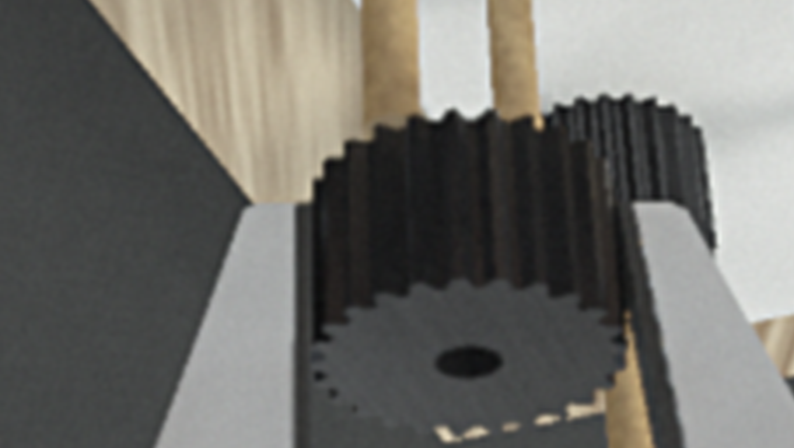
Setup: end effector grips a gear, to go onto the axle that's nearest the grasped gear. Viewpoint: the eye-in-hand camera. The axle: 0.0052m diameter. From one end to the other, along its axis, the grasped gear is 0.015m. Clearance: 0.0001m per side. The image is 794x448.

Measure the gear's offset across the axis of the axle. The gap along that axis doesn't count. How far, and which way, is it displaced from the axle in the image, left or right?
5.5 mm right
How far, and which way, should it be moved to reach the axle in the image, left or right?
5.5 mm left
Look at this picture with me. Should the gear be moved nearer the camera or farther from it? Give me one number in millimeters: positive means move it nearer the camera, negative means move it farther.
-3.8 mm
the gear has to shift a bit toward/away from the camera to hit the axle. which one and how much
away, 3.8 mm
